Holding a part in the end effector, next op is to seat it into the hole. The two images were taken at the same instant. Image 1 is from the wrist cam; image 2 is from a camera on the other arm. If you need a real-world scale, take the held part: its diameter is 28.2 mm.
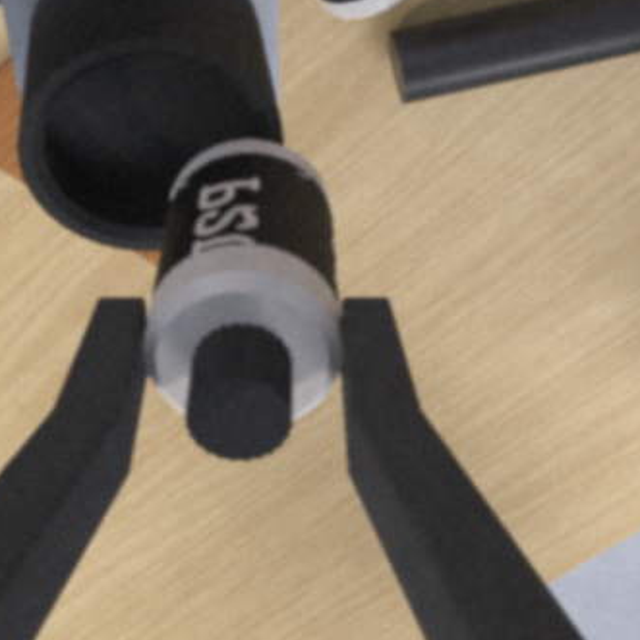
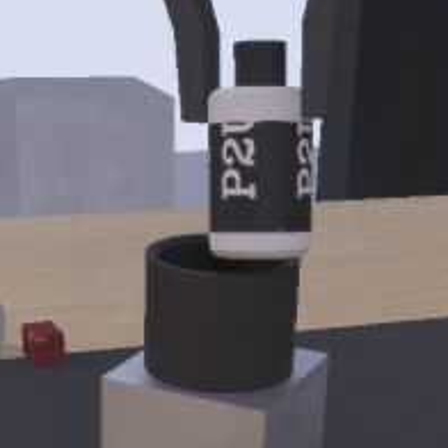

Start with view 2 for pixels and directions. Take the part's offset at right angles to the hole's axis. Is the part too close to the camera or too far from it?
Too close
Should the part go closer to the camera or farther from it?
Farther
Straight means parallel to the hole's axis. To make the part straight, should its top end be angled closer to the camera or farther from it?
It should be angled closer to the camera.
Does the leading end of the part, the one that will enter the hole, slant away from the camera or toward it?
toward
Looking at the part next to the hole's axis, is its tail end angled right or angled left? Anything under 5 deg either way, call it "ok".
ok
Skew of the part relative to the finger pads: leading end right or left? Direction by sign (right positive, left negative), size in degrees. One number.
0
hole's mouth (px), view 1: (153, 153)
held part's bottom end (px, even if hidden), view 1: (251, 206)
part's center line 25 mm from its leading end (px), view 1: (246, 286)
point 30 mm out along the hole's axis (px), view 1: (160, 272)
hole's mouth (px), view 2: (222, 252)
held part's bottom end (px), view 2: (260, 255)
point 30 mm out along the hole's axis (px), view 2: (226, 148)
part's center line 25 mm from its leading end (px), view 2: (260, 162)
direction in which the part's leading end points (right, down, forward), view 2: [0.01, 0.97, 0.23]
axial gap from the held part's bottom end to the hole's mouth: 4 mm
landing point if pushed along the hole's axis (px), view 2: (260, 269)
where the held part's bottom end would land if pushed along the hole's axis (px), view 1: (248, 192)
